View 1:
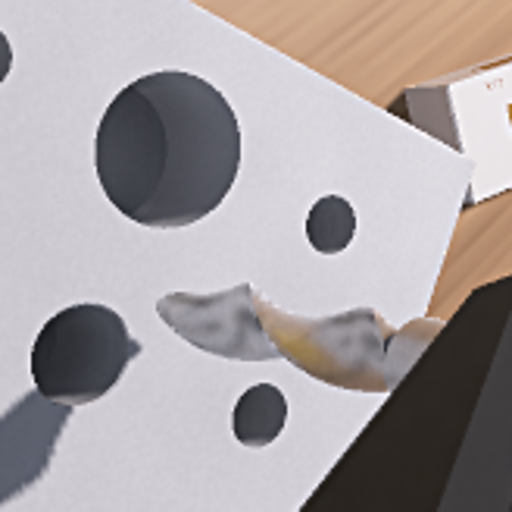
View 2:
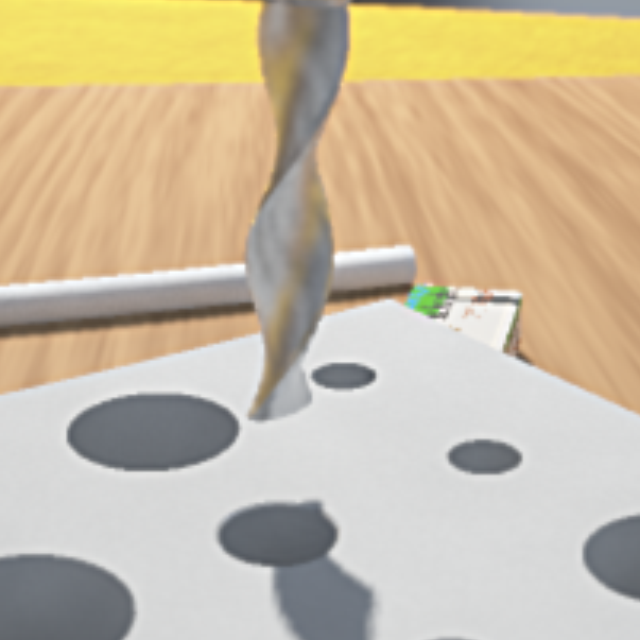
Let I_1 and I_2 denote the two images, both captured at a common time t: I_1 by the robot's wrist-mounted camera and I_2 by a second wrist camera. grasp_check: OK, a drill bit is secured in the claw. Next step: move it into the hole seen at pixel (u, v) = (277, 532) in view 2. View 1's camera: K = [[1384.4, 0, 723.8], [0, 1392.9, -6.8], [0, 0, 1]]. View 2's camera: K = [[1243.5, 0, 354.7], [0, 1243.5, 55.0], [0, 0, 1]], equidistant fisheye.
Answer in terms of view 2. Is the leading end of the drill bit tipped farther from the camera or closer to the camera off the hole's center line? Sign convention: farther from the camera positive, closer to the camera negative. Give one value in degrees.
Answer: 1
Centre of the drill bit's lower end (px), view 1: [188, 308]
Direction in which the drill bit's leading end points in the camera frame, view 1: [-0.79, 0.01, 0.61]

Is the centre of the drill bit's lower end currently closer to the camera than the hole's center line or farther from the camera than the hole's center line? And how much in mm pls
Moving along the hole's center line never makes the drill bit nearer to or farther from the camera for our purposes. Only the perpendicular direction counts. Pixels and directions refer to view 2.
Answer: Farther, 10.0 mm

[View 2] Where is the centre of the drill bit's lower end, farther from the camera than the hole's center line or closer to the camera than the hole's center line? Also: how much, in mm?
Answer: Farther, 10.0 mm
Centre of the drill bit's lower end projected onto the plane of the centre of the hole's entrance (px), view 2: [282, 483]
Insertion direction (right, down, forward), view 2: [0.00, 0.98, 0.18]
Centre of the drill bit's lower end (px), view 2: [280, 406]
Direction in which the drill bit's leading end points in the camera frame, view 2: [-0.07, 0.98, 0.19]
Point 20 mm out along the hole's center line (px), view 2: [272, 350]
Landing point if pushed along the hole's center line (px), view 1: [149, 304]
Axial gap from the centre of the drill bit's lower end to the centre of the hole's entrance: 9.2 mm
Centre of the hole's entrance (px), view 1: [81, 354]
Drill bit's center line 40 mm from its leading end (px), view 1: [399, 356]
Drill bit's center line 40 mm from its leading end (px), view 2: [304, 23]

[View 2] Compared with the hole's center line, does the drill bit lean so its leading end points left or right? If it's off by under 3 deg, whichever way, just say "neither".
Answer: Left

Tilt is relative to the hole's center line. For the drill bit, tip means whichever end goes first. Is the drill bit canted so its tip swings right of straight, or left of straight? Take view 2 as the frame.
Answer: Left
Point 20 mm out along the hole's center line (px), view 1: [167, 368]
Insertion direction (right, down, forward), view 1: [-0.78, 0.09, 0.63]

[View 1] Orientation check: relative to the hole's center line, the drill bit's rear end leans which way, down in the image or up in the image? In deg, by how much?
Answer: Down, 4 deg

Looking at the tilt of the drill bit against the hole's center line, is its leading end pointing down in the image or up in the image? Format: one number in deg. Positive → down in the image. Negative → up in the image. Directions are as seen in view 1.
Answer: -4
